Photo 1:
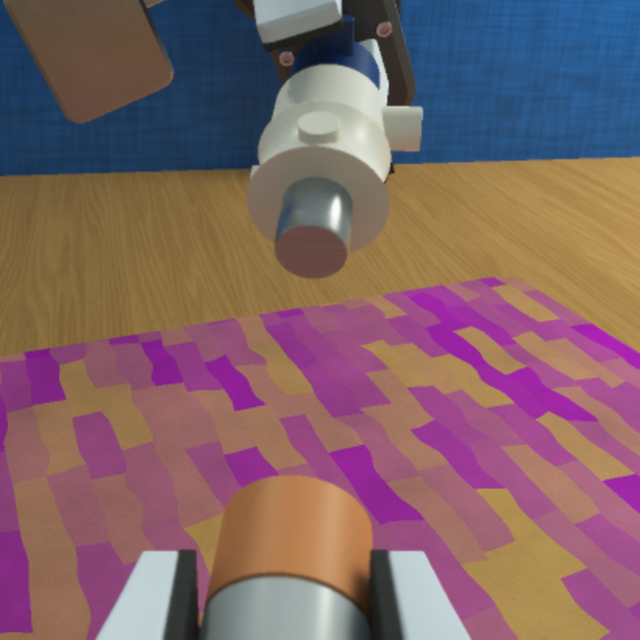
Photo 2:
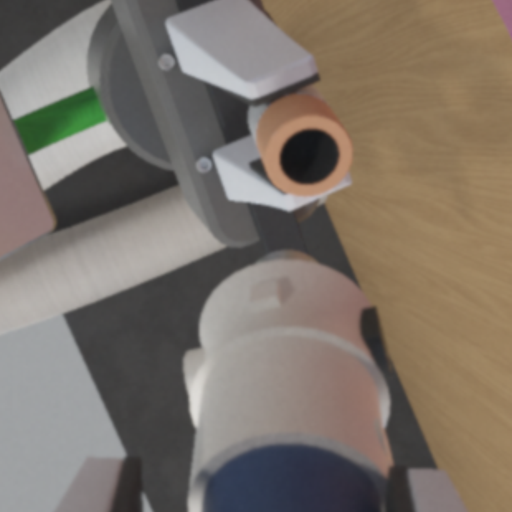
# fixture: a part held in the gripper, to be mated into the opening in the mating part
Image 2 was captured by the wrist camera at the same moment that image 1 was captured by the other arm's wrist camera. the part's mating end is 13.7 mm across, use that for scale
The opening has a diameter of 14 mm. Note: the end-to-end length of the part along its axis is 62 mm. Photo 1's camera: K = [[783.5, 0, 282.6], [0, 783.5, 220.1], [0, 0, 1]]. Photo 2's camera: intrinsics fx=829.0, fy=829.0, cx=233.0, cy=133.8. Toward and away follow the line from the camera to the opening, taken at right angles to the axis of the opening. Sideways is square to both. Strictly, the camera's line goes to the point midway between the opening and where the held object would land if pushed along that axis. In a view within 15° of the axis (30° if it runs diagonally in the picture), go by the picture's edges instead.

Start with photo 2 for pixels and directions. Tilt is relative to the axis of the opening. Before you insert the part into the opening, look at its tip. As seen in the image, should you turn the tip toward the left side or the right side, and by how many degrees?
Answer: The left side, 11 degrees
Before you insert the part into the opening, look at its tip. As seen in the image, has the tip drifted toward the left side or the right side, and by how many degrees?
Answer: The right side, 11 degrees
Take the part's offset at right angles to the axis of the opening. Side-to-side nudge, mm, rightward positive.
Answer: 14 mm
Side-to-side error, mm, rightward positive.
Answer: -14 mm
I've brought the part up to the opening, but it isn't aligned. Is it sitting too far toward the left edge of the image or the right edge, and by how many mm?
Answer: The left edge, 14 mm
